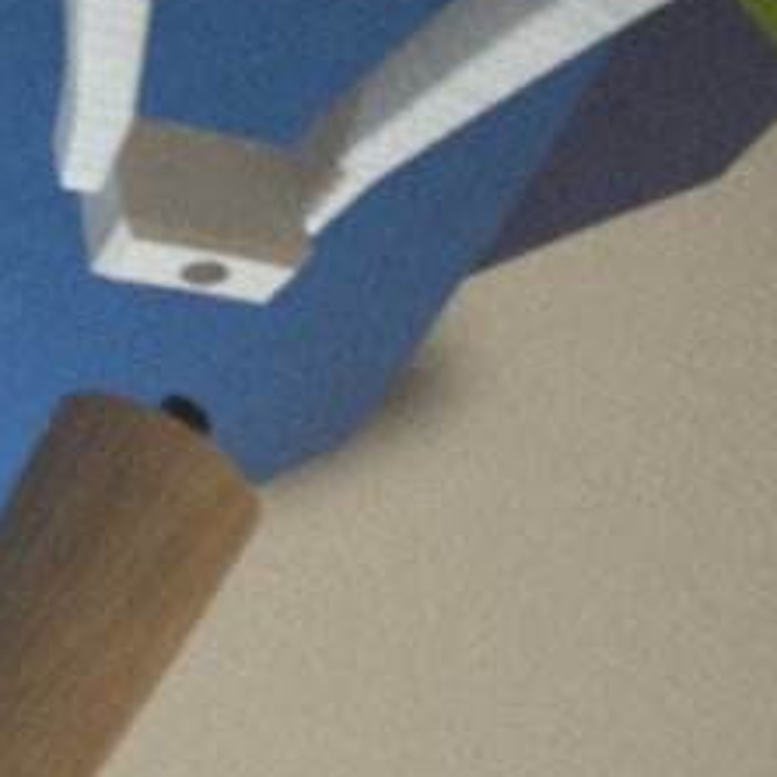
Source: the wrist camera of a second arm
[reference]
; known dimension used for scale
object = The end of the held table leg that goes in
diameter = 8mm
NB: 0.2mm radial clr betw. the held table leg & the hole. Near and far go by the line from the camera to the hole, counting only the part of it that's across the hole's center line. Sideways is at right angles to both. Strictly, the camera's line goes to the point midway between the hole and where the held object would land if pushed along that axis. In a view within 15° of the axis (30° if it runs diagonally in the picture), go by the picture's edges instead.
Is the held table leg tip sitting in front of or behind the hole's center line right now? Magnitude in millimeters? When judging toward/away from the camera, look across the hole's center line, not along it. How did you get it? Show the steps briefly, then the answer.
Leading end at (188, 411), hole at (205, 273)
Gap along the axis ≈ 28.8 mm
Pushed straight in, it lands at (165, 238)
Its miss has a component of 38.4 px toward the viewer
Scale that way ≈ 3.23 px/mm
Offset = 38.4 / 3.23 = 11.9 mm
Answer: In front, 11.9 mm

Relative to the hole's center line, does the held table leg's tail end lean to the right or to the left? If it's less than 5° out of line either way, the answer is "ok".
Left

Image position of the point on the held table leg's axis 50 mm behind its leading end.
(10, 713)

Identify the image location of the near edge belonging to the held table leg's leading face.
(188, 397)

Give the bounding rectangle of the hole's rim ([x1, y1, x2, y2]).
[179, 260, 230, 286]

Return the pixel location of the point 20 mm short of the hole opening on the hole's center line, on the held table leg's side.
(221, 385)
